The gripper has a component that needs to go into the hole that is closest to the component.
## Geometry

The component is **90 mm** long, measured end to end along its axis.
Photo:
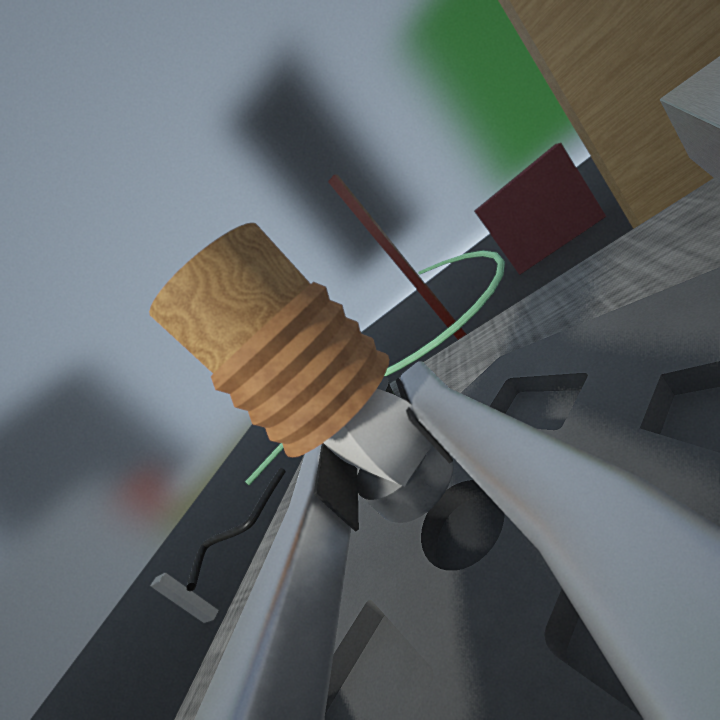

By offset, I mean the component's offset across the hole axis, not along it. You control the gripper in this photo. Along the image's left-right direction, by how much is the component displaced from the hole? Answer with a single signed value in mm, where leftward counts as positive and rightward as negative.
+1 mm
